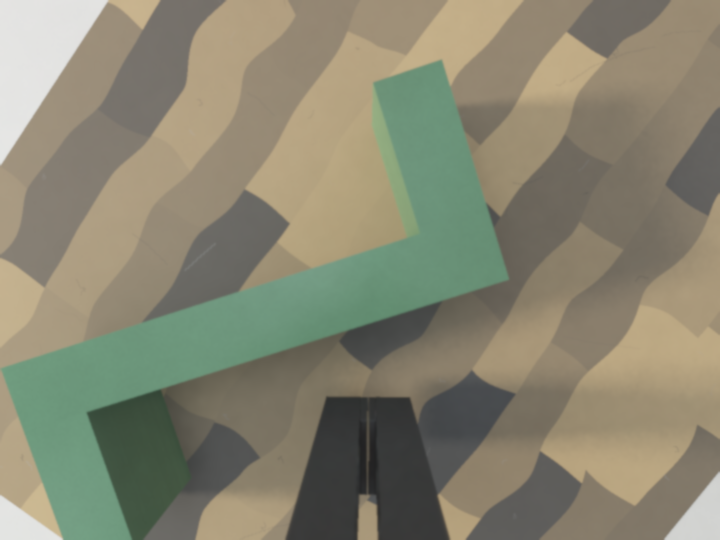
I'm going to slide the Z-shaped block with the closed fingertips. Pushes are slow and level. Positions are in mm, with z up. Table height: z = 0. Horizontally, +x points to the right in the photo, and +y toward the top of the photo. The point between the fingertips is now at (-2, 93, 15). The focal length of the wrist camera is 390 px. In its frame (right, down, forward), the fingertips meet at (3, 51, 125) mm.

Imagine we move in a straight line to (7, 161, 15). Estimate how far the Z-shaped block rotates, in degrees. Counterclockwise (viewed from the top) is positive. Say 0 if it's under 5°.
24
